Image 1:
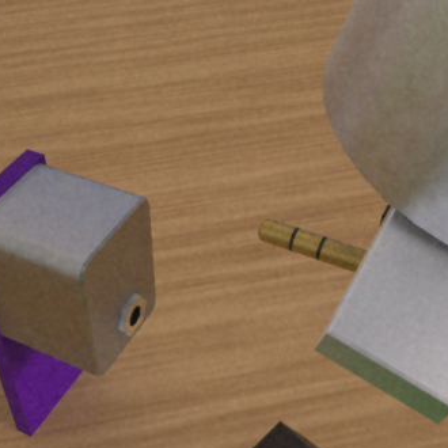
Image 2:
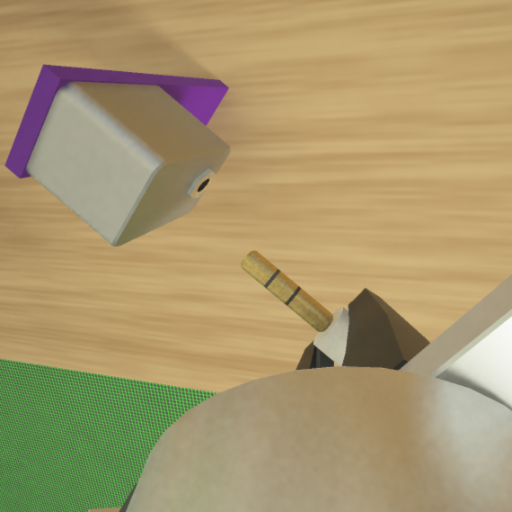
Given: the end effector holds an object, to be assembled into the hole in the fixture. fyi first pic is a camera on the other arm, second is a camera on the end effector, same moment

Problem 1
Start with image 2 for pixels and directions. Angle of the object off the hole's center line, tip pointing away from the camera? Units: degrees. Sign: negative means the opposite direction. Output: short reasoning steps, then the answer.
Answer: If it were straight, the object would be seen about 85° from end-on
It's seen about 85° from end-on
Its back end leans 85 - 85 = 0°
Answer: 0
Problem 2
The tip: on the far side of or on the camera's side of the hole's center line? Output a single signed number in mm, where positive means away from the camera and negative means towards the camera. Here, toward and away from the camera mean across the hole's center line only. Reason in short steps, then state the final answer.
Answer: Image 2: tip at (246, 256), hole at (203, 185)
Image 1: tip at (261, 228), hole at (135, 315)
Let g be the gap along the axis, d the offset away from image 2's camera, and s the offset downward in image 2
s ≈ 8.7 mm
In image 2 it looks 21.6 mm out along the axis: 0.96 g + 0.28 d - 0.01 s = 21.6
In image 1 it looks -33.8 mm across the axis (down is positive): 0.93 d + 0.38 s = -33.8
Solving: g = 34.2 mm, d = -39.9 mm
Answer: -39.9
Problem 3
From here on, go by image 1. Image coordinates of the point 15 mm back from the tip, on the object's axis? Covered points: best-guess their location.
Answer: (314, 245)
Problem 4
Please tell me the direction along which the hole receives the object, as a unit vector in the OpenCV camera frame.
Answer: [-0.88, -0.34, 0.34]
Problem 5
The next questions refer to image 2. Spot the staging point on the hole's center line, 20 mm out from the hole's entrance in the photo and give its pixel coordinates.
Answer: (243, 218)
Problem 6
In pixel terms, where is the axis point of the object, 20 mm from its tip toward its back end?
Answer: (300, 302)
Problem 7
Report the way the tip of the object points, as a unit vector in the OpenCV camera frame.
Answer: [-0.77, -0.64, 0.00]
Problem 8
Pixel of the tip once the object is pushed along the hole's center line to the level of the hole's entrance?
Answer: (153, 178)
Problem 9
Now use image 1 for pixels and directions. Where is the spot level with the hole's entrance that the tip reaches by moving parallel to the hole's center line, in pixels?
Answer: (149, 192)
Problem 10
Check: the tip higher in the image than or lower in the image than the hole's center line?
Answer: higher
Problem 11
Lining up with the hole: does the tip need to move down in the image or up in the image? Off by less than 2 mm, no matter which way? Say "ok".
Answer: down
